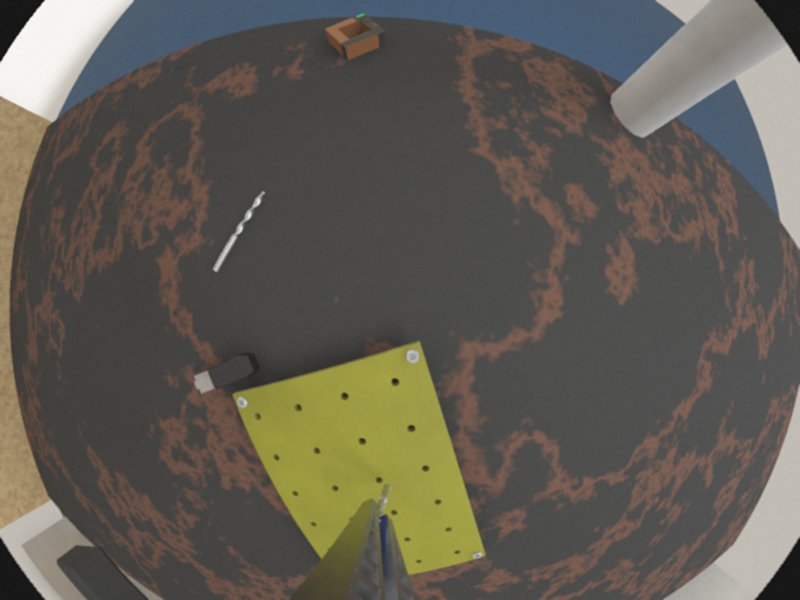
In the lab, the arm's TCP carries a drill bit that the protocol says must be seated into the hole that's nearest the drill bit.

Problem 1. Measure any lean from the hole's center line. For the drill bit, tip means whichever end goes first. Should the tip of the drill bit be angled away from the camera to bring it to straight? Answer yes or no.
no

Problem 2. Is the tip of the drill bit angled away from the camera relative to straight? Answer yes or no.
yes

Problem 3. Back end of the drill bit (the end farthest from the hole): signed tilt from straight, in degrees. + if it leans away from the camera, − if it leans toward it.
-21°

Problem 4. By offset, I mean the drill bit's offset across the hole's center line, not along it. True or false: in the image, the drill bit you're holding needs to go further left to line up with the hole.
True

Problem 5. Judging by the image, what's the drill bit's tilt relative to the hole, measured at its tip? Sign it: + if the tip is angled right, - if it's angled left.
4°
